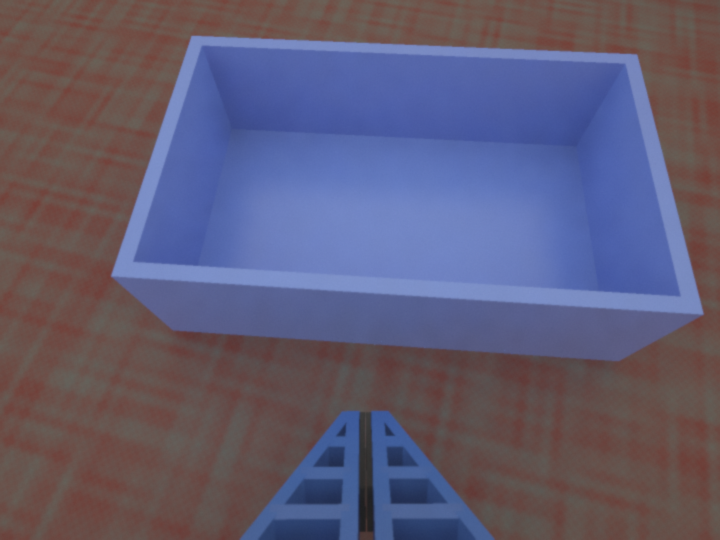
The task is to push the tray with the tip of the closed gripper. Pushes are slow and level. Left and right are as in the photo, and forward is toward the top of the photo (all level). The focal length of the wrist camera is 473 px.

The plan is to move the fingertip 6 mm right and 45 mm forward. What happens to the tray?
It slides along with almost no turn.
